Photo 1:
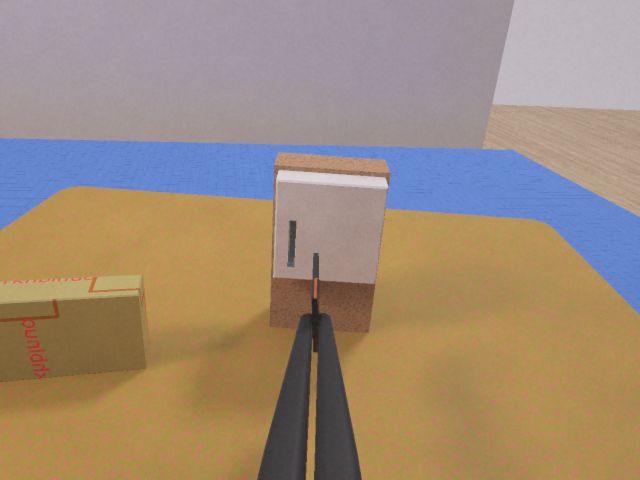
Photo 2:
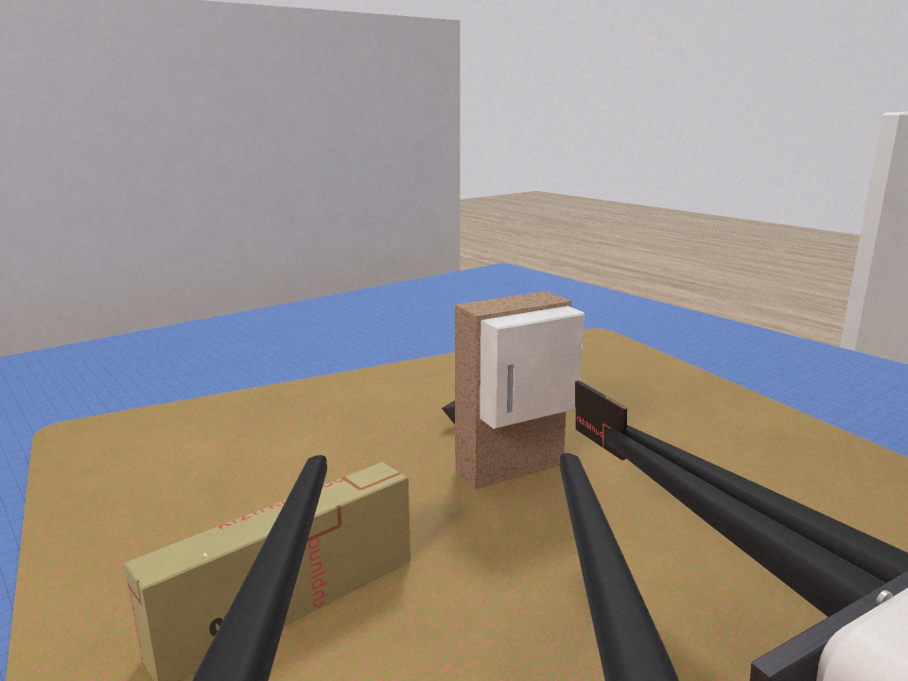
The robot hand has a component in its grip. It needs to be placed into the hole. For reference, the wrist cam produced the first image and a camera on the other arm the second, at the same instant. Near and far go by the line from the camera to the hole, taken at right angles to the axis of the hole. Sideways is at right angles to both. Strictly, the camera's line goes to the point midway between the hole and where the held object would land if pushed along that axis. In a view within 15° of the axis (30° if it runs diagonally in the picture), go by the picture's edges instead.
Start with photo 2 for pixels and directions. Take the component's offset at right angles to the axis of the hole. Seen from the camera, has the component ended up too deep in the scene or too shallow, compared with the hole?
Too deep
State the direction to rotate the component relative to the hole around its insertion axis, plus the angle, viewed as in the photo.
clockwise, 5°
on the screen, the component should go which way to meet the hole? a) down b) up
a
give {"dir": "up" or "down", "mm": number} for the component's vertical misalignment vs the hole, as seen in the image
{"dir": "up", "mm": 10.1}
